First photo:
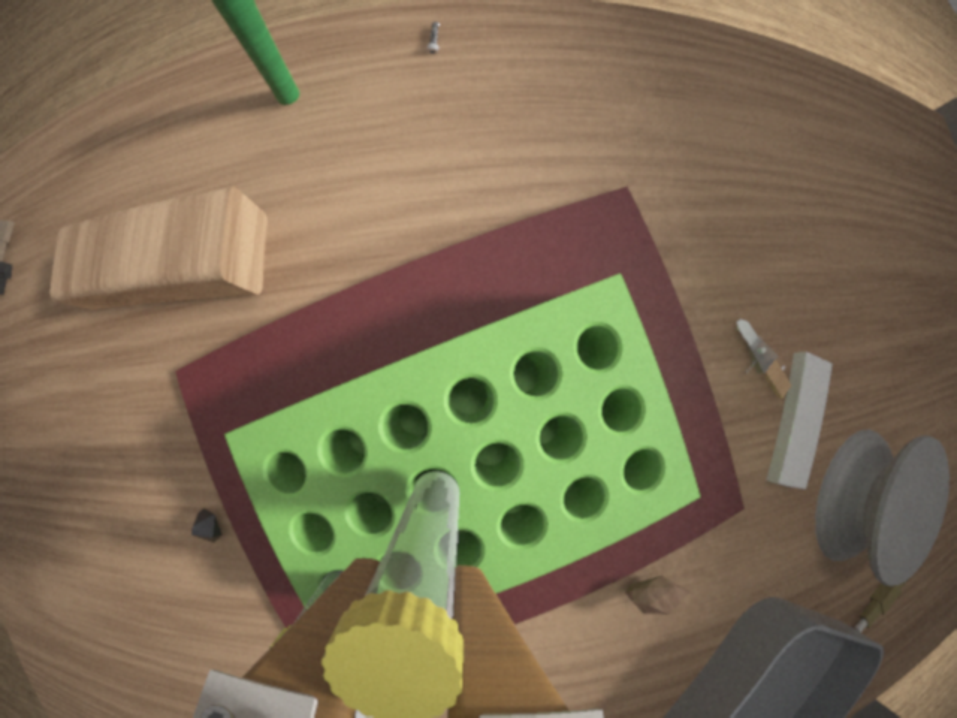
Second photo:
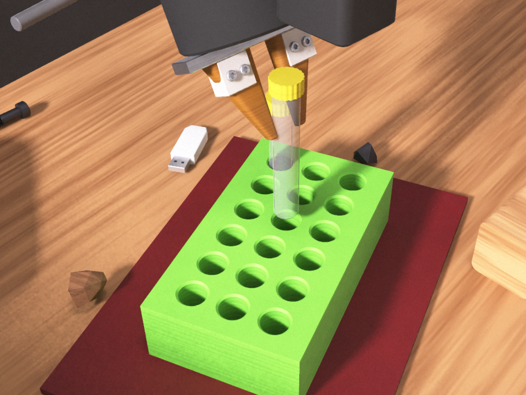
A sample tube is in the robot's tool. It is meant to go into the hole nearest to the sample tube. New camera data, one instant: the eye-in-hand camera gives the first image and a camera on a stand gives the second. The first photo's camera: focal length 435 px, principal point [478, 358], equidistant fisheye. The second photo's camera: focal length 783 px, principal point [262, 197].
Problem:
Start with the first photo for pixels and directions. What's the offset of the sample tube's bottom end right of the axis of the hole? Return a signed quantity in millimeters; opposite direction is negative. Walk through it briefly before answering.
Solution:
Tip at [436, 493], hole at [432, 491]
Gap along the axis ≈ 8.6 mm
Pushed straight in, it lands at [438, 486]
Its miss has a component of 5.8 px right
Scale that way ≈ 3.07 px/mm
Offset = 5.8 / 3.07 = 1.9 mm
Answer: 1.9
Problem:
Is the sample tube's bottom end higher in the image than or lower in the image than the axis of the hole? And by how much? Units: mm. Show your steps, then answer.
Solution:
Tip at [436, 493], hole at [432, 491]
Gap along the axis ≈ 8.6 mm
Pushed straight in, it lands at [438, 486]
Its miss has a component of 5.2 px up in the image
Scale that way ≈ 2.93 px/mm
Offset = 5.2 / 2.93 = 1.8 mm
Answer: Higher, 1.8 mm
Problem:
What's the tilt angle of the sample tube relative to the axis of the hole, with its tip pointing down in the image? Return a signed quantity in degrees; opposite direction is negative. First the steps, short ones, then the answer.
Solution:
Tip at [436, 493]
50 mm back along its center line: [419, 561]
If it were straight, that would be at [423, 557]
The difference has a component of 3.8 px down in the image
At about 4.53 px/mm, that's 3.8 / 4.53 = 0.8 mm
Its rear end leans asin(0.8 / 50) = 1° that way, so its tip points up in the image
Answer: -1
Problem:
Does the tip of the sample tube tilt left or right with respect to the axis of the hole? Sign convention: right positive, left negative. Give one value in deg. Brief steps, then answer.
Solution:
Tip at [436, 493]
50 mm back along its center line: [419, 561]
If it were straight, that would be at [423, 557]
The difference has a component of 4.0 px left
At about 5.09 px/mm, that's 4.0 / 5.09 = 0.8 mm
Its rear end leans asin(0.8 / 50) = 1° that way, so its tip points right
Answer: 1
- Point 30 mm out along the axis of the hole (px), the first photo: [425, 520]
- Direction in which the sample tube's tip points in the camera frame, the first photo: [-0.02, 0.03, 1.00]
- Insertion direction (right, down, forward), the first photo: [-0.04, 0.04, 1.00]
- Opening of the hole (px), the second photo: [286, 219]
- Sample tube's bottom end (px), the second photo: [286, 211]
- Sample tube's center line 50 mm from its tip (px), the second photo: [286, 137]
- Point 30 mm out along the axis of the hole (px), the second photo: [286, 178]
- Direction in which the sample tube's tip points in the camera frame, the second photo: [0.02, 0.76, 0.65]
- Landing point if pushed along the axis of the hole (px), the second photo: [286, 223]
